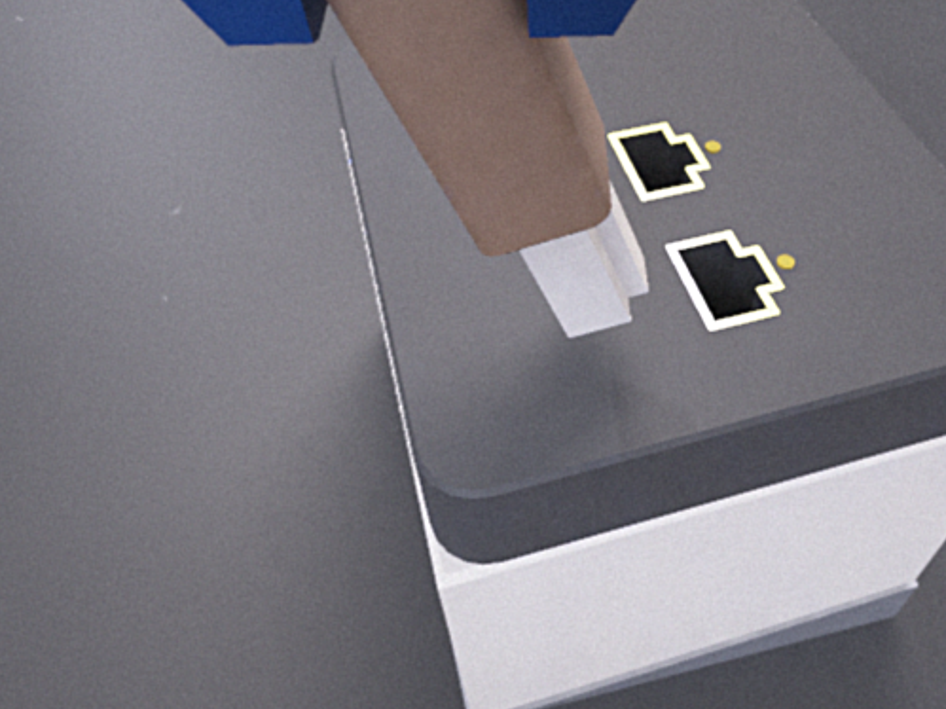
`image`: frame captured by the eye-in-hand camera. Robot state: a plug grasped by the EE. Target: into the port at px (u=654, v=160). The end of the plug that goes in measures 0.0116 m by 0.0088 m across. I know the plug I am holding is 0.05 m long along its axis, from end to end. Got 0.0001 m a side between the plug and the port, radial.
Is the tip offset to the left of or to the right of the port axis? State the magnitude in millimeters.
5.6 mm left
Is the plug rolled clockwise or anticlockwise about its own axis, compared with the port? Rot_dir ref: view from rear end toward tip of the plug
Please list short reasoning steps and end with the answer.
Across its tip, its midline runs from (558, 301) to (636, 279)
Matched to the port, that would run from (559, 308) to (634, 272)
So it's rolled about 14° clockwise
So: Clockwise
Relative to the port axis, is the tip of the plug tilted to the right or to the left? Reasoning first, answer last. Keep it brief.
Tip at (597, 290)
30 mm back along its center line: (480, 59)
If it were straight, that would be at (608, 52)
The difference has a component of 129.4 px to the left
At about 12.03 px/mm, that's 129.4 / 12.03 = 10.8 mm
Its rear end leans asin(10.8 / 30) = 21° that way, so its tip points to the right
So: Right
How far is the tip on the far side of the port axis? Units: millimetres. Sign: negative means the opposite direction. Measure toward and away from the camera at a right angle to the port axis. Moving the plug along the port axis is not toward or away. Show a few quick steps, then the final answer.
Tip at (597, 290), port at (654, 160)
Gap along the axis ≈ 7.8 mm
Pushed straight in, it lands at (595, 334)
Its miss has a component of 177.1 px nearer to the camera
Scale that way ≈ 5.86 px/mm
Offset = 177.1 / 5.86 = 30.2 mm
So: -30.2
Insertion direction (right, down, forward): [0.01, 0.67, 0.75]
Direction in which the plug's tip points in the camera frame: [0.36, 0.67, 0.65]
